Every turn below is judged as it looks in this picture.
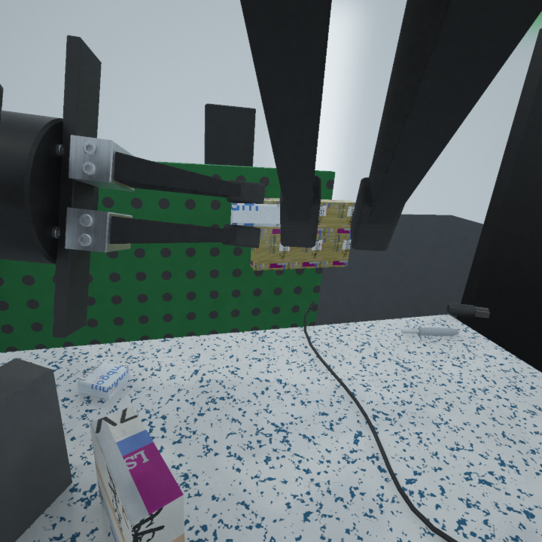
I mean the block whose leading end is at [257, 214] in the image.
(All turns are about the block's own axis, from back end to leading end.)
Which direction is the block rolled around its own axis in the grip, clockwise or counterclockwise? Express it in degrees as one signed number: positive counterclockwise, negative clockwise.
5
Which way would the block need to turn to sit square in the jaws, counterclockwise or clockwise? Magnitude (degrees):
5° clockwise
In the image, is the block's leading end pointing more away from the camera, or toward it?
toward
